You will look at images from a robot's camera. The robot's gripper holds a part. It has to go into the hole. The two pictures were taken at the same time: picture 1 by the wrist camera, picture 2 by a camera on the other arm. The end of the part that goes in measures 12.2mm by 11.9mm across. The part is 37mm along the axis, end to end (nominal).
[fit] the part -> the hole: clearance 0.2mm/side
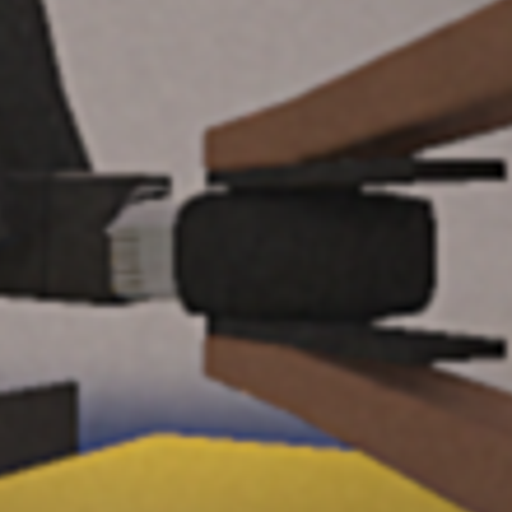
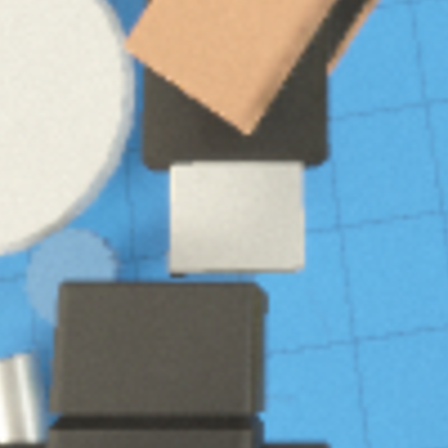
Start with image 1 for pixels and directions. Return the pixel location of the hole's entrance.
(145,238)
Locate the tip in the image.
(132,251)
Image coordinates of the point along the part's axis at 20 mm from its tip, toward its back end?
(281,253)
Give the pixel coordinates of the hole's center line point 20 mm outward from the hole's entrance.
(288,245)
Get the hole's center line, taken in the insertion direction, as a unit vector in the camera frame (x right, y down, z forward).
[-0.83, -0.04, 0.55]
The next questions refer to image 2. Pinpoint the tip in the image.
(235,273)
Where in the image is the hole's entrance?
(168,285)
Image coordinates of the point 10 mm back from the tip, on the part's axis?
(235,157)
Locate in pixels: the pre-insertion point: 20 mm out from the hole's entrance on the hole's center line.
(179,57)
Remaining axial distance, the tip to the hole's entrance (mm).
1.0 mm
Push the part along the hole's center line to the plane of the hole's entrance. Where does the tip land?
(234,286)
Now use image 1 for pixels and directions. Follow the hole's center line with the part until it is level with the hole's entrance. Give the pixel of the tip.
(125,251)
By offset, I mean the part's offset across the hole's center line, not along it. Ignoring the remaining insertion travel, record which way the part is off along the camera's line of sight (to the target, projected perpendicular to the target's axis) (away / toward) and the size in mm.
Toward, 5.8 mm
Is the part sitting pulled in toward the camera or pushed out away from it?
Pulled in toward the camera, 5.8 mm.
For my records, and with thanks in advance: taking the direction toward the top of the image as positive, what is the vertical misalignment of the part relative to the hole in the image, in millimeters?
-1.8 mm
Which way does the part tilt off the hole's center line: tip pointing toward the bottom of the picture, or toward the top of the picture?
Down
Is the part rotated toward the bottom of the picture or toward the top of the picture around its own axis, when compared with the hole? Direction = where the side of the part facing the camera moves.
Down
